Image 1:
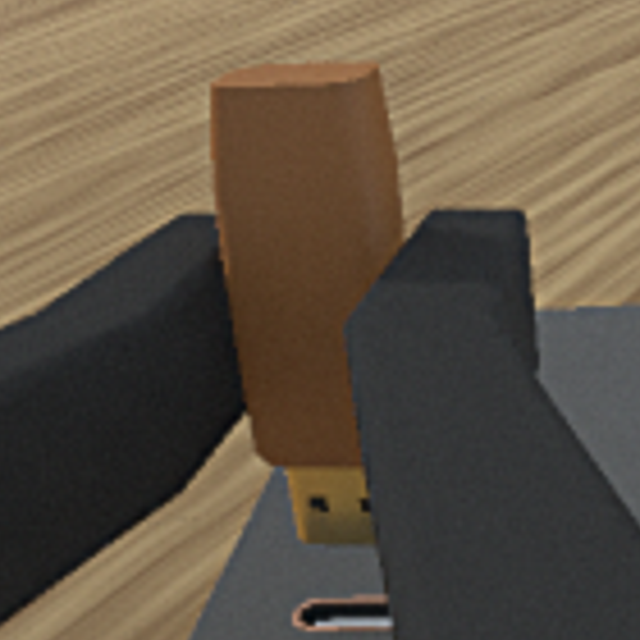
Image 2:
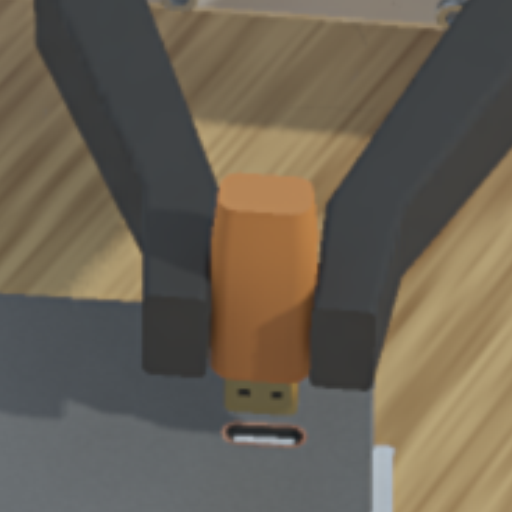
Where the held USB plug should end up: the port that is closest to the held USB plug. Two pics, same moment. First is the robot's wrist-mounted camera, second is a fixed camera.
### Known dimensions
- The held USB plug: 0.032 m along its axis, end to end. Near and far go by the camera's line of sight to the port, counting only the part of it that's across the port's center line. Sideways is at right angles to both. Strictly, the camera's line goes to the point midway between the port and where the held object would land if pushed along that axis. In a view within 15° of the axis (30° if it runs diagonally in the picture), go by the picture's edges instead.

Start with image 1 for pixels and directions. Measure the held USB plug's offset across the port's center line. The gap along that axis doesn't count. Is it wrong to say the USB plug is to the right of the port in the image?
No
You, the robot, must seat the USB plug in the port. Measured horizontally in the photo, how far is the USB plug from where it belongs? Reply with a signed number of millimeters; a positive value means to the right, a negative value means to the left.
+1.0 mm
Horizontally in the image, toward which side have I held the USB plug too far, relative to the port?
The right.
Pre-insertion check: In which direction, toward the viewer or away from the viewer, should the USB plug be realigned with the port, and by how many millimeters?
Toward the viewer, 1.1 mm
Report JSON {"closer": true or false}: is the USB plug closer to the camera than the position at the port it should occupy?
{"closer": false}
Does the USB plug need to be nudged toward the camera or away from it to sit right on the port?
Toward it
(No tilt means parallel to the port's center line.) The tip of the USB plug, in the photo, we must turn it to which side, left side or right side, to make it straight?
right
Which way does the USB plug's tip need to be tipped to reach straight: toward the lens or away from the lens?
Away from the lens, by 2°.
